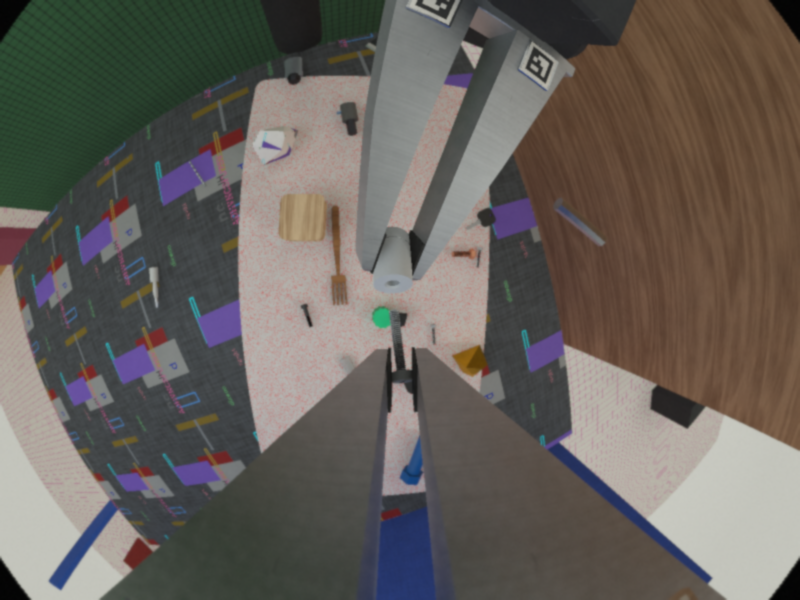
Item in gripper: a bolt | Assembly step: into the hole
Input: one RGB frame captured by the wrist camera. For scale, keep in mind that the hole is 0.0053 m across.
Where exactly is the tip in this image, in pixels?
(393, 311)
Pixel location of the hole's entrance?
(393, 284)
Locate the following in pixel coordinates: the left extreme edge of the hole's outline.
(386, 284)
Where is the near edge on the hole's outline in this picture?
(392, 281)
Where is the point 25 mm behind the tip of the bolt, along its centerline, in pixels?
(401, 373)
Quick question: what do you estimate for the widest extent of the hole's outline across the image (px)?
13 px
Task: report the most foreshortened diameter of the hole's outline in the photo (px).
6 px
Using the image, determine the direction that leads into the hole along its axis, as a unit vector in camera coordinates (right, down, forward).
[-0.05, -0.90, 0.43]
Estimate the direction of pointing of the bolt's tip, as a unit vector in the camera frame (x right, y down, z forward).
[-0.12, -0.90, 0.43]
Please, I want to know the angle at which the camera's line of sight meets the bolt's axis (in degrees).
67°
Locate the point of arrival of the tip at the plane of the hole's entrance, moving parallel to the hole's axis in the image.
(392, 286)
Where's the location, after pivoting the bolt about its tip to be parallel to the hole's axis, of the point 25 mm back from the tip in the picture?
(396, 374)
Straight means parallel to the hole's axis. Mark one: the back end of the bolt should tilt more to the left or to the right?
left
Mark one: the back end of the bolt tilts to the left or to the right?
right
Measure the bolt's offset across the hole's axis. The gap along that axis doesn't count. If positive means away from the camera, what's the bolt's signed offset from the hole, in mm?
+1.8 mm
